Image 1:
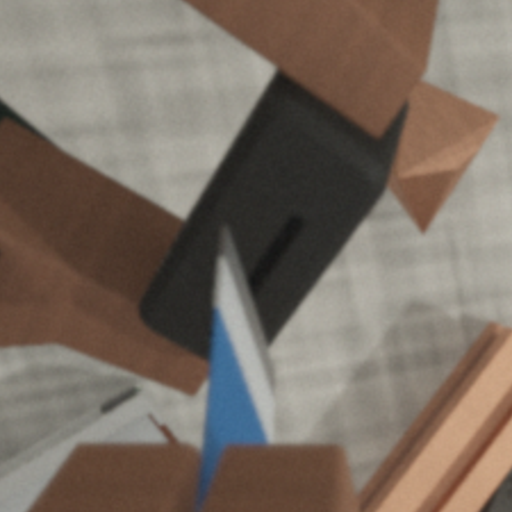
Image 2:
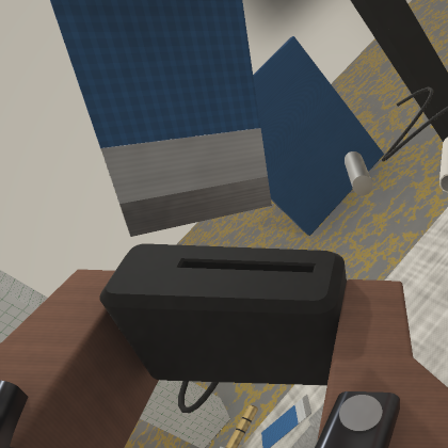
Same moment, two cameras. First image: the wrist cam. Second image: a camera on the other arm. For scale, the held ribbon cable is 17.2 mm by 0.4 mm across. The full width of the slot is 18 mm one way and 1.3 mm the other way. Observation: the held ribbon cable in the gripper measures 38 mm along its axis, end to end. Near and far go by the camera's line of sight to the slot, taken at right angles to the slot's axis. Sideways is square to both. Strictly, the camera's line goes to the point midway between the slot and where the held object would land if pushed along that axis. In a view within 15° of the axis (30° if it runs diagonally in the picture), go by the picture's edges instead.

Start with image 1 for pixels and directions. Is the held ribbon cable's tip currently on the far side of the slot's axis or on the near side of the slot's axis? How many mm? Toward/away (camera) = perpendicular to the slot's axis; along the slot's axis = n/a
3.3 mm to the near side
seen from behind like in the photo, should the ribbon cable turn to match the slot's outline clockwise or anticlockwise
clockwise
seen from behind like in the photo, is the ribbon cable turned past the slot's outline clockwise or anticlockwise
anticlockwise
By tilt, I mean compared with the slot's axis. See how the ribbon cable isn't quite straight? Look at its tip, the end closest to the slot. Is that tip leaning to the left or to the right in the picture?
Left
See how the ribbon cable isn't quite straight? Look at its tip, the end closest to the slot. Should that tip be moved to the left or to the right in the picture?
Right
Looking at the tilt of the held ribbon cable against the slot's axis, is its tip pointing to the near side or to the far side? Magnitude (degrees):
3 degrees to the near side
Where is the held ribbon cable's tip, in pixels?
x=250, y=304
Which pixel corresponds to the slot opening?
x=253, y=282
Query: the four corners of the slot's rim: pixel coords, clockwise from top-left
x=291, y=214, x=304, y=222, x=218, y=344, x=206, y=338
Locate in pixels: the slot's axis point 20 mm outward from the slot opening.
x=197, y=413
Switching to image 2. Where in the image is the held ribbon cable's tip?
x=206, y=219
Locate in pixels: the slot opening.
x=247, y=265
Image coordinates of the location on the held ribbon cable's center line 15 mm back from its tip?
x=175, y=88
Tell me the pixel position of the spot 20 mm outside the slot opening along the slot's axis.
x=201, y=123
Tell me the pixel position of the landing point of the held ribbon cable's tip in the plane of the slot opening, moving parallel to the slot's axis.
x=222, y=264
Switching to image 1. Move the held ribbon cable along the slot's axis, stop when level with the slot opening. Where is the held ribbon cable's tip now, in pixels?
x=268, y=259
